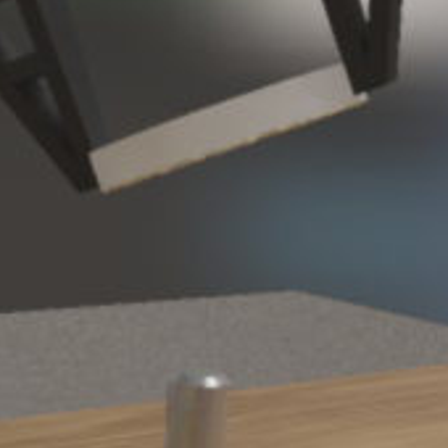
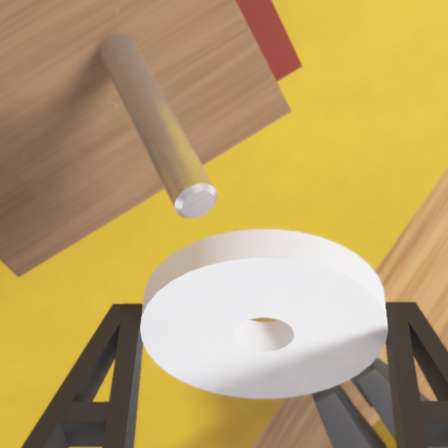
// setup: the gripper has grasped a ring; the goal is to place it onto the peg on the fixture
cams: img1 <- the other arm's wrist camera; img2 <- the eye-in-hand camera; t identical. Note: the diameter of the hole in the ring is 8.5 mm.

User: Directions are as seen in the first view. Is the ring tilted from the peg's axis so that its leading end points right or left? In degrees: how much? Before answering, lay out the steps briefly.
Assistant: Leading end at (233, 147)
10 mm back along its center line: (208, 70)
If it were straight, that would be at (239, 65)
The difference has a component of 31.0 px left
At about 8.13 px/mm, that's 31.0 / 8.13 = 3.8 mm
Its back end leans asin(3.8 / 10) = 22° that way, so its leading end points right
=> right, 22°

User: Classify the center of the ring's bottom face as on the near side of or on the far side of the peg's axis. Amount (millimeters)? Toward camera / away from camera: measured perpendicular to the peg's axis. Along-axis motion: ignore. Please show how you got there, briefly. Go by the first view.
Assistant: The first view: leading end at (233, 147), peg at (199, 372)
The second view: leading end at (263, 305), peg at (198, 204)
Let g be the gap along the axis, d the offset away from the first view's camera, and s the offset to the right in the first view
s ≈ 2.1 mm
In the first view it looks 28.3 mm out along the axis: 0.98 g + 0.21 d = 28.3
In the second view it looks 17.1 mm out along the axis: 0.72 g - 0.69 d - 0.07 s = 17.1
Solving: g = 28.0 mm, d = 4.2 mm
=> far side, 4.2 mm

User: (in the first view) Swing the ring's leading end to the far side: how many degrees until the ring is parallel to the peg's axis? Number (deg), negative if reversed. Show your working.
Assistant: If it were straight, the ring would be seen about 86° from end-on
It's seen about 90° from end-on
Its back end leans 90 - 86 = 4° to the far side, so its leading end points to the near side
=> 4

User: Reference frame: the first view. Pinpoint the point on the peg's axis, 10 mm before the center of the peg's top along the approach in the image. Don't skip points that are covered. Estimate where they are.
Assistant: (205, 294)

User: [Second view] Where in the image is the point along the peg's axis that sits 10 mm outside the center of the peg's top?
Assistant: (218, 244)

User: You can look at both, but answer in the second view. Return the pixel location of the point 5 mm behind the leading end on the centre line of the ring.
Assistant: (263, 334)

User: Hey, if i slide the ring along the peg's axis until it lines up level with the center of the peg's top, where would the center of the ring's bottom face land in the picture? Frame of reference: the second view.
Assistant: (198, 183)

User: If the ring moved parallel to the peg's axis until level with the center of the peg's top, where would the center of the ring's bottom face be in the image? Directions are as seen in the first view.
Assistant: (216, 366)
